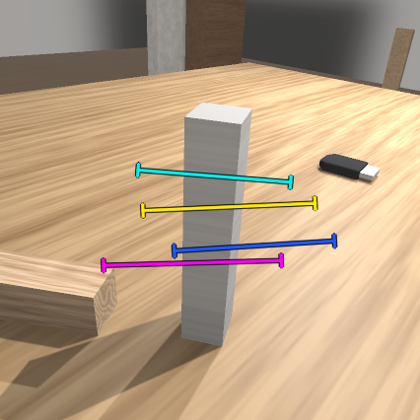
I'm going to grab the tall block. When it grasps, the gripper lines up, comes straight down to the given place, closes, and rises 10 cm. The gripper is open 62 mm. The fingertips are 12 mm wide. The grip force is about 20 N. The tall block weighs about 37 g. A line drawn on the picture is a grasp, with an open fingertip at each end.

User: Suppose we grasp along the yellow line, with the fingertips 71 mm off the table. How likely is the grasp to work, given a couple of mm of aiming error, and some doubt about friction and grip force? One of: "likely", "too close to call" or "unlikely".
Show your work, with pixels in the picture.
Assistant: Open fingertips: [142, 210] and [315, 203]
Way in: clear.
The fingers overlap it by 29 mm from their tips.
They only catch its edge, so the first finger pushes it aside.
Answer: unlikely
